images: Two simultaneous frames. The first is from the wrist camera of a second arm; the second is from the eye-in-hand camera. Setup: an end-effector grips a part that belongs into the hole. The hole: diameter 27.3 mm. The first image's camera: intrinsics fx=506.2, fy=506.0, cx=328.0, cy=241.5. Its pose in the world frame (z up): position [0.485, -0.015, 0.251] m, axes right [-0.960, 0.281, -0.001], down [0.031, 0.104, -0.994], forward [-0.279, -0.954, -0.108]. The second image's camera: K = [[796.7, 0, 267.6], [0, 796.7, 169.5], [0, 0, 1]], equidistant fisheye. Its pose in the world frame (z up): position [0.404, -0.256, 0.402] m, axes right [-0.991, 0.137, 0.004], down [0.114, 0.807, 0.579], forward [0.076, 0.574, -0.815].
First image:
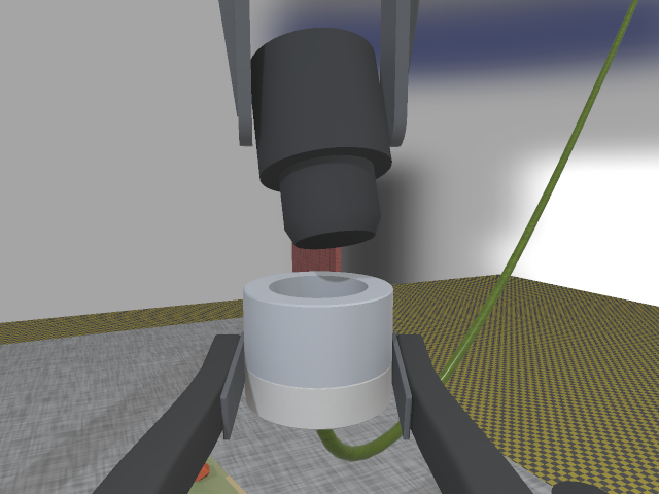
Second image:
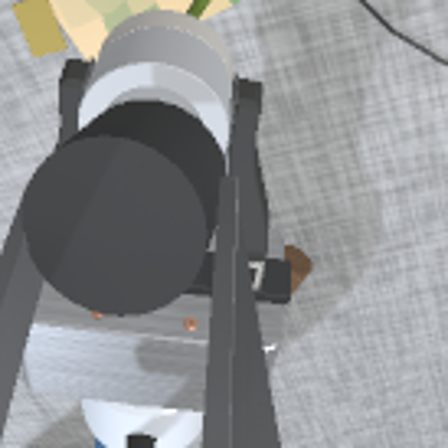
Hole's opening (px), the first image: [318, 285]
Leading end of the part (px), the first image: [335, 240]
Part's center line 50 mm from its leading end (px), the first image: [313, 75]
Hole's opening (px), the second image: [152, 129]
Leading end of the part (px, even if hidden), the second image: [165, 155]
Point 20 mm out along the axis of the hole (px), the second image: [143, 175]
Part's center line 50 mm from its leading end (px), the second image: [115, 225]
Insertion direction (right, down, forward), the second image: [0.00, -0.61, 0.80]
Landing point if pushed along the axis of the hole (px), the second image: [169, 127]
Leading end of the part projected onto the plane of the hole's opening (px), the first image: [334, 284]
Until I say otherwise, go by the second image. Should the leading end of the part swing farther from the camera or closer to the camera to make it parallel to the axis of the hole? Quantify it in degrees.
Closer, 19°
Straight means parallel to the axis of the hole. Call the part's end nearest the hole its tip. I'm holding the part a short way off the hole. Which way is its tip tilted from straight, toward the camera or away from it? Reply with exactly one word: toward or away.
away
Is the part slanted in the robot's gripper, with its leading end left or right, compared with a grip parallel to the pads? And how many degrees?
Right, 4°
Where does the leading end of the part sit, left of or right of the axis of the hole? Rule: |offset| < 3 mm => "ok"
Right
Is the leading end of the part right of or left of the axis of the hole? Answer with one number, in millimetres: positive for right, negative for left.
4.5
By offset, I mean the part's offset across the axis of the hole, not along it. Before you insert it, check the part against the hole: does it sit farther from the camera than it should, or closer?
Closer
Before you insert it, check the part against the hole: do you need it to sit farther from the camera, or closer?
Farther
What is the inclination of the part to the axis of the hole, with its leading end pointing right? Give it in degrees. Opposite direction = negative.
9
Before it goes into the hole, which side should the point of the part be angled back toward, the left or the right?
It should be angled back toward the left.
